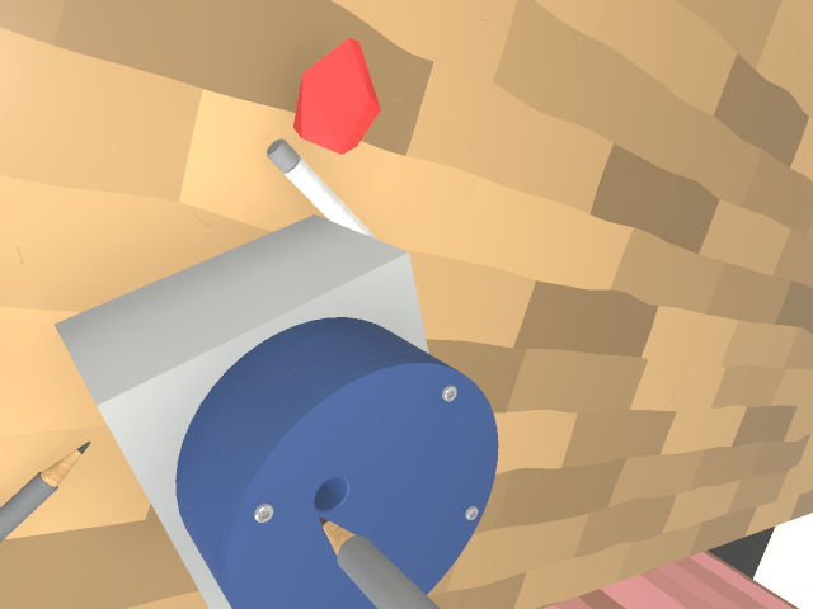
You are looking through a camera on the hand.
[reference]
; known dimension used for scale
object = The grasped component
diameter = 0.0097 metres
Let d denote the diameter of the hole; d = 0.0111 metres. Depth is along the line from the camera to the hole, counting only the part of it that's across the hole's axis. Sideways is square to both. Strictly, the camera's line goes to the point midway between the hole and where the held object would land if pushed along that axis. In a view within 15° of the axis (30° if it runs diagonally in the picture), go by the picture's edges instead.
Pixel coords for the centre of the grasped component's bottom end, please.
x=320, y=518

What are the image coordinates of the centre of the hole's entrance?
x=332, y=495

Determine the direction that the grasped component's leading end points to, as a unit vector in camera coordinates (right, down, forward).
[-0.54, -0.17, 0.82]

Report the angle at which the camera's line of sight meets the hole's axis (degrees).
47°

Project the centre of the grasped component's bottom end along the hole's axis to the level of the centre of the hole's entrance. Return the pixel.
x=312, y=508

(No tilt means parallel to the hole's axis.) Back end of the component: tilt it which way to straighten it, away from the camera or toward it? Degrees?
Away from the camera, 10°

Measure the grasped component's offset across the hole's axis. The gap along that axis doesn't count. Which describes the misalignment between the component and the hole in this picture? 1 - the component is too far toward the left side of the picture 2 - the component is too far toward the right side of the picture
1

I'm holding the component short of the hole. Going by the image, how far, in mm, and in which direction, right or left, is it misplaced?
7 mm, left

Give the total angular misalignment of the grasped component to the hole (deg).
10°
